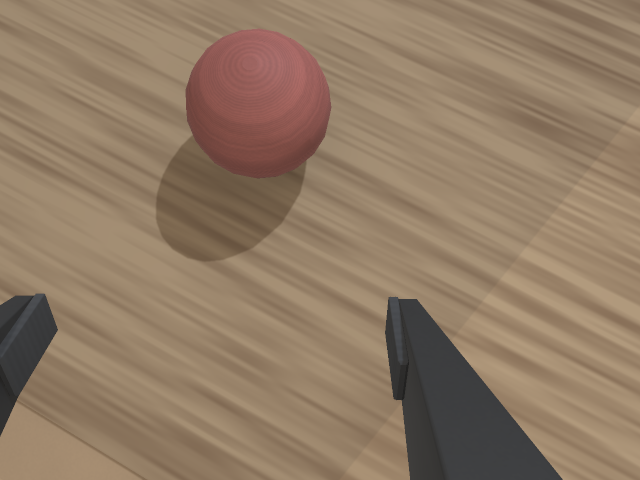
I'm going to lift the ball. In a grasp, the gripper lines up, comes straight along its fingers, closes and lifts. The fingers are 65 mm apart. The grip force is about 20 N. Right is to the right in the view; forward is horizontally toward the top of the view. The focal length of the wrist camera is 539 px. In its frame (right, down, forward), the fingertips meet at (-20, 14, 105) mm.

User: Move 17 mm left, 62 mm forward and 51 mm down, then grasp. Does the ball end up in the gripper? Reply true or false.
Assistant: false

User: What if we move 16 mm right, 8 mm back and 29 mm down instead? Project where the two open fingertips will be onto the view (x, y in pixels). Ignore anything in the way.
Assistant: (173, 363) and (441, 365)
